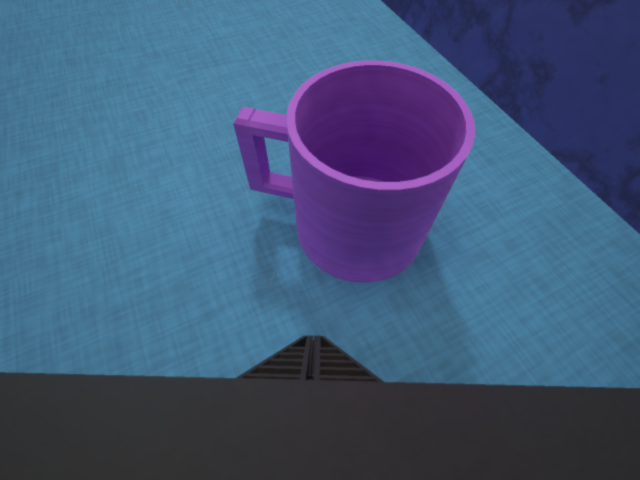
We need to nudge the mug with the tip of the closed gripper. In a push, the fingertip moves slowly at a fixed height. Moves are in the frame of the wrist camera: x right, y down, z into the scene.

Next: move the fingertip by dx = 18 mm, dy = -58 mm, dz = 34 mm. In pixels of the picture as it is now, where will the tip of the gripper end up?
(349, 213)

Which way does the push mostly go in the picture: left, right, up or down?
up

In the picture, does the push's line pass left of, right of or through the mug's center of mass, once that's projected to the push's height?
Through it

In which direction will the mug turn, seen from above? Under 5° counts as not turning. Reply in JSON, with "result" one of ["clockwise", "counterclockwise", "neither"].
{"result": "neither"}
